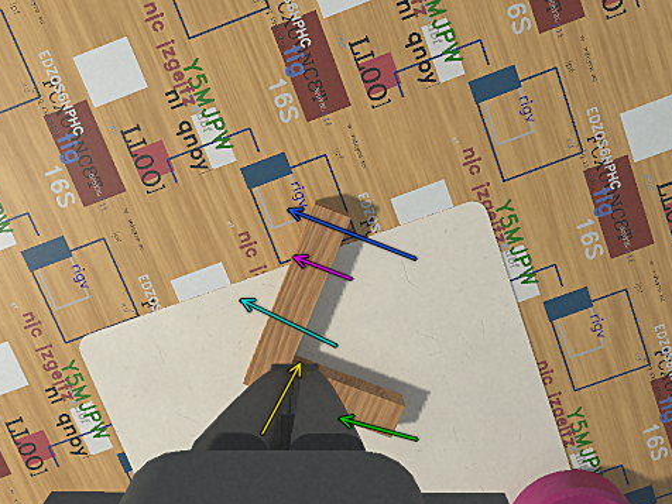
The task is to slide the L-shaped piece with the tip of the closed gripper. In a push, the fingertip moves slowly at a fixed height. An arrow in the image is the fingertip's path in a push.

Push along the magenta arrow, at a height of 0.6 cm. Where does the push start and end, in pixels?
From [351, 278] to [294, 257]

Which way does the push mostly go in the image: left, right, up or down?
left

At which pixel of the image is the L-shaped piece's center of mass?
[313, 336]

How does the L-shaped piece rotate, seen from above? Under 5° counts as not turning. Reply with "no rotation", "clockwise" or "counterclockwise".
counterclockwise
